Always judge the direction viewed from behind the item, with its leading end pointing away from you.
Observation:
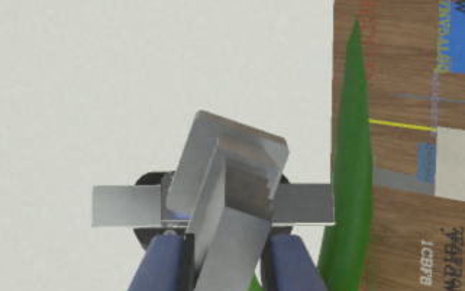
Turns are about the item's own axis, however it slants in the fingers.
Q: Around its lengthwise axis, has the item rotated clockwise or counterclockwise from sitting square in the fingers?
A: Clockwise
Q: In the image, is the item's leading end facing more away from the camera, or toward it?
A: Away
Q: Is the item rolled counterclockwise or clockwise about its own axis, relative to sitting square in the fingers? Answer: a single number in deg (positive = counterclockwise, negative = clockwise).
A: -19.2
